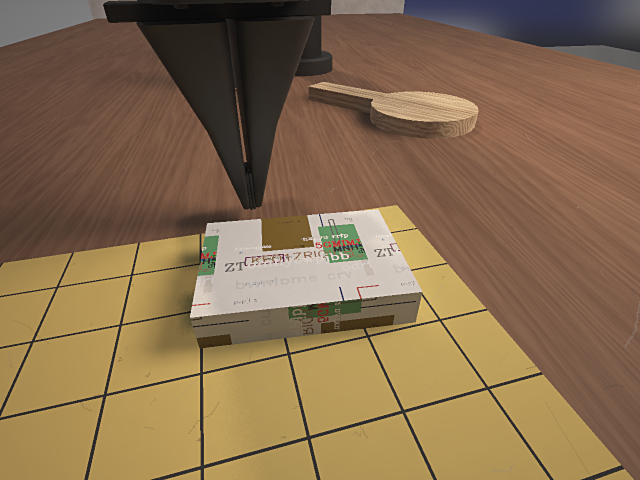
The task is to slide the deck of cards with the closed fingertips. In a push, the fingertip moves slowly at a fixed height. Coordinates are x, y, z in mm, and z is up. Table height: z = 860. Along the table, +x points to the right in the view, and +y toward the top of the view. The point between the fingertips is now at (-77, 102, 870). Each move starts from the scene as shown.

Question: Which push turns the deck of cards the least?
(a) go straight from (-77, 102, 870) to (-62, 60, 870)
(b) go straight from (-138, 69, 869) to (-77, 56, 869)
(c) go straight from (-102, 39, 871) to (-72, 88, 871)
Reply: (b)

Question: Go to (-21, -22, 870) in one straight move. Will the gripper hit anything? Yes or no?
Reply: Yes

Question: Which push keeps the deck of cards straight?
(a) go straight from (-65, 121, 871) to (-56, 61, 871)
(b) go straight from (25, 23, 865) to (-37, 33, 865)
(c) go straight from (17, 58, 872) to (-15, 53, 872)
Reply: (c)

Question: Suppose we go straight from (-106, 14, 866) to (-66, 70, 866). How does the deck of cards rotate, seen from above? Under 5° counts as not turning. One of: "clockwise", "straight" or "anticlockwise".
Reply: clockwise

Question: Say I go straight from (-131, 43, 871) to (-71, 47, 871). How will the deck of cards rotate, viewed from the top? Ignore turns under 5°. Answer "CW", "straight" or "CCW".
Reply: straight

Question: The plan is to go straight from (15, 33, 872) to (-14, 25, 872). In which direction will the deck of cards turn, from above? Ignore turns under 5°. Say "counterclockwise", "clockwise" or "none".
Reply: clockwise

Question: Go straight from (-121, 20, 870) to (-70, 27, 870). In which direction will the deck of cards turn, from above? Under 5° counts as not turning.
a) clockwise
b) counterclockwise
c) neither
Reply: b

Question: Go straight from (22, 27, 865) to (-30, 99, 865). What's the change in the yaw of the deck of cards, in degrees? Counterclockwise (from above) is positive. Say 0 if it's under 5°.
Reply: 24

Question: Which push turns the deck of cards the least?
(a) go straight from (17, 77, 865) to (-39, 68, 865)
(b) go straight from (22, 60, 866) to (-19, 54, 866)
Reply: (b)

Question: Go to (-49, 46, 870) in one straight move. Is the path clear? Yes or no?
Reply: No
